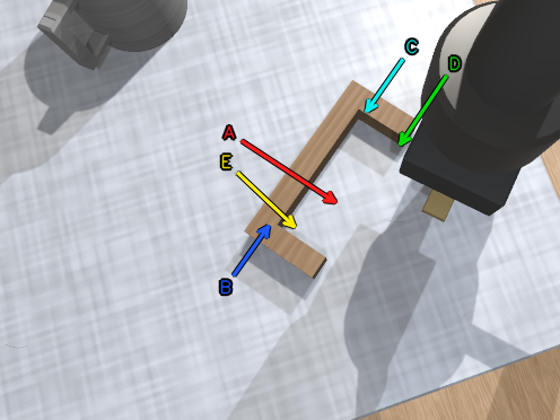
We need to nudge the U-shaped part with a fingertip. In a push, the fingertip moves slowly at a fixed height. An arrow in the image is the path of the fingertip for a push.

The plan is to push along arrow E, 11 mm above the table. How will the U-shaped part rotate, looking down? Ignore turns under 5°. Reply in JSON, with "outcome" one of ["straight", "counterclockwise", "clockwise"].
{"outcome": "counterclockwise"}
